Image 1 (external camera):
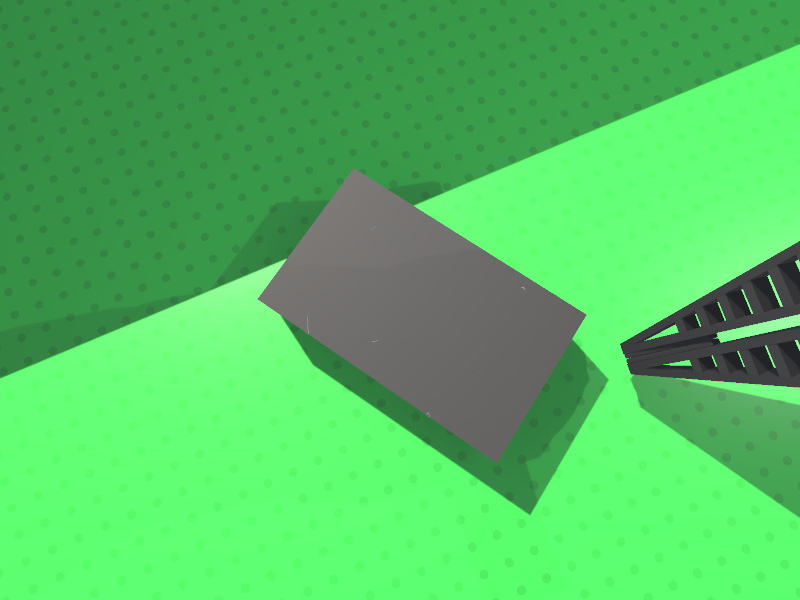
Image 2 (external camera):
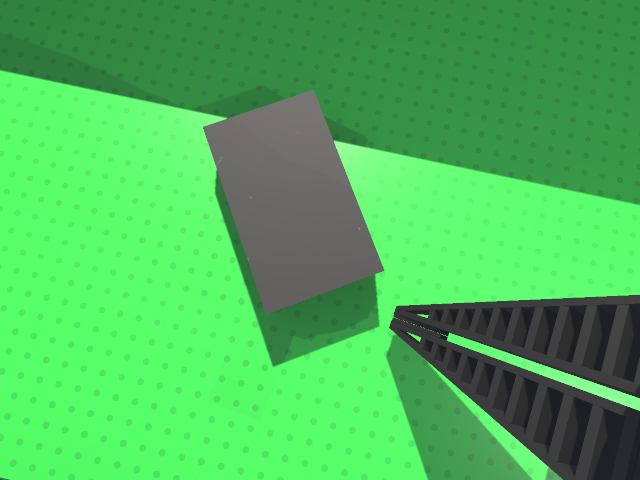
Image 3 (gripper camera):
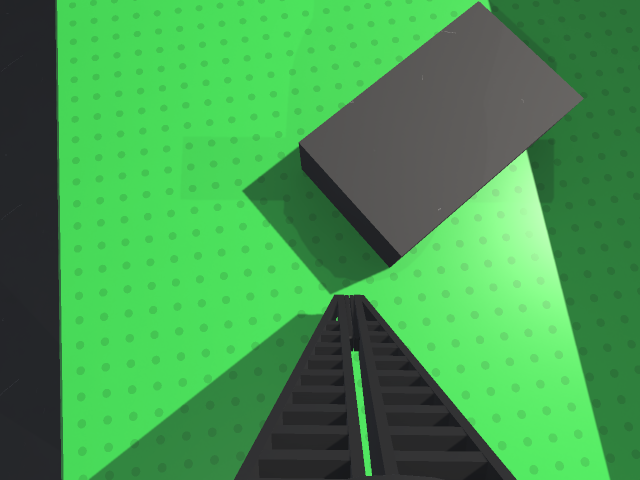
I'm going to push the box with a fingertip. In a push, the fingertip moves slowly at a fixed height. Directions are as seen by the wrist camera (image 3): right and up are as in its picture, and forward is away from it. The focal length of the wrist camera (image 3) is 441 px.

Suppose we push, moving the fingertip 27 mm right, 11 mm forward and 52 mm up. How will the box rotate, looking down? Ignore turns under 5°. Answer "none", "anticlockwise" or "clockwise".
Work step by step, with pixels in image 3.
The push goes from [348, 301] to [417, 161].
In image 3, it goes mostly up.
The center of mass is at [433, 136].
The push's line passes through the center of mass.
Pushing up, through the center of mass, slides it with almost no turn.
Answer: none
